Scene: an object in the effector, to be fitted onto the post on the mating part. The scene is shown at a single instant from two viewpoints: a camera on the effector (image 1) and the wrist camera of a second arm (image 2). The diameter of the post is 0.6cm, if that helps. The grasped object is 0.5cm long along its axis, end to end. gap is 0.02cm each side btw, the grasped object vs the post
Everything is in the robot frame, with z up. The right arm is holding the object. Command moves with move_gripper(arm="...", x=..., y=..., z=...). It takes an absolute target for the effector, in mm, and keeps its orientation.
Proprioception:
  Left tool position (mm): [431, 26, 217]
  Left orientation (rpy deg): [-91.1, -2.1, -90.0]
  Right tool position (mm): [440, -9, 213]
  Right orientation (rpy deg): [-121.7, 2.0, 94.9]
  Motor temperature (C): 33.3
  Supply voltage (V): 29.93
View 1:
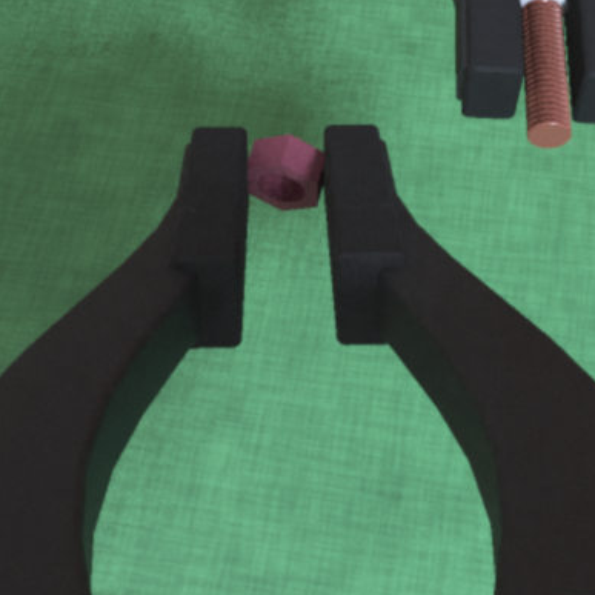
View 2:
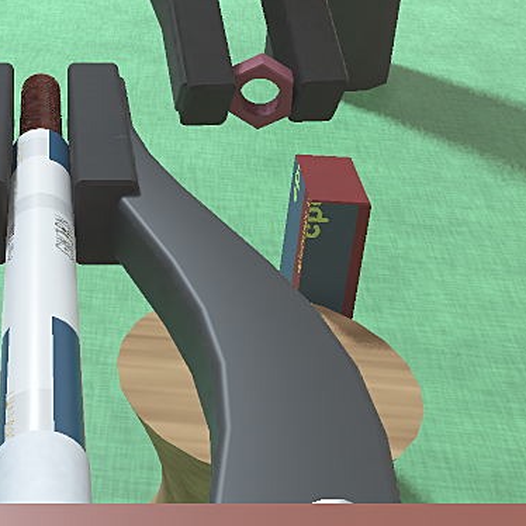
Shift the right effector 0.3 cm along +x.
move_gripper(arm="right", x=443, y=-9, z=213)
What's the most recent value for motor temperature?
33.3 C
